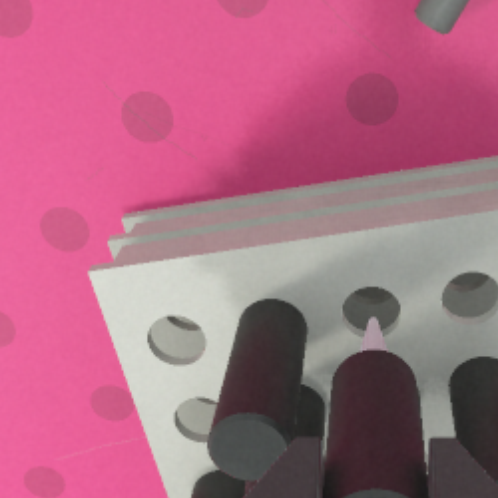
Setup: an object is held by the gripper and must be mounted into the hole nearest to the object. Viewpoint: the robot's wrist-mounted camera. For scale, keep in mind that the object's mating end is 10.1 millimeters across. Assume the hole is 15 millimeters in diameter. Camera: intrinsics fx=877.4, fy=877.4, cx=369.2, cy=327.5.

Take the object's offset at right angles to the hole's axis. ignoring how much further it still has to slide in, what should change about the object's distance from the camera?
make it farther
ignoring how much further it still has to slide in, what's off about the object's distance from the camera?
it's too close
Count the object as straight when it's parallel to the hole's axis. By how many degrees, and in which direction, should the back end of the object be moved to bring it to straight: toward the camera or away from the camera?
6°, away from the camera
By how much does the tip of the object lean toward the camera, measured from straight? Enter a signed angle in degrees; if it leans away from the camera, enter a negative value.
-6°
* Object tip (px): [373, 321]
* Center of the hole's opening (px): [371, 313]
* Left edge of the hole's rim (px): [341, 313]
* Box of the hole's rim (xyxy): [341, 286, 401, 338]
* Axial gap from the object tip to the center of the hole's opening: 9.3 mm
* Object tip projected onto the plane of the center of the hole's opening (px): [373, 302]
